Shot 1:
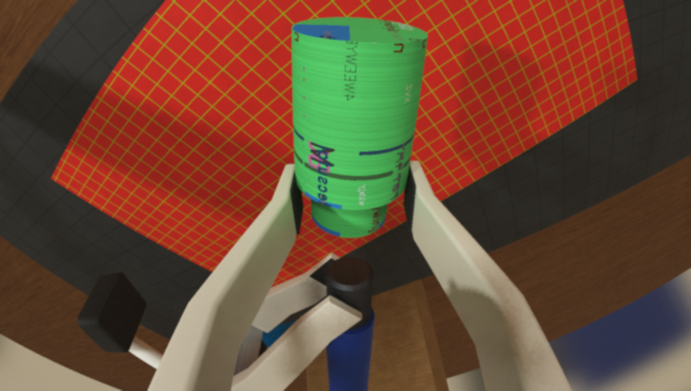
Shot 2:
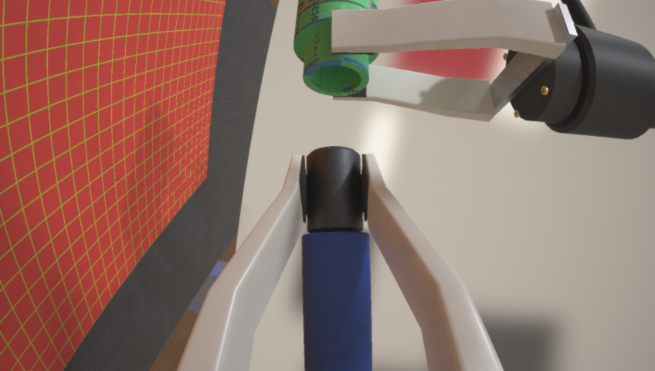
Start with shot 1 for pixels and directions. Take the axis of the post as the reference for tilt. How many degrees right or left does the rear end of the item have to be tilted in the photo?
3° left.
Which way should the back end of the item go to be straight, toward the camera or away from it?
Away from the camera, by 3°.
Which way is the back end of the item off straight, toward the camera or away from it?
Toward the camera, by 3°.
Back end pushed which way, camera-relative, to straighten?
Away from the camera.
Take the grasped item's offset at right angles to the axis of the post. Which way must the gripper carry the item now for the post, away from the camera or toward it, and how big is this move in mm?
Away from the camera, 2 mm.
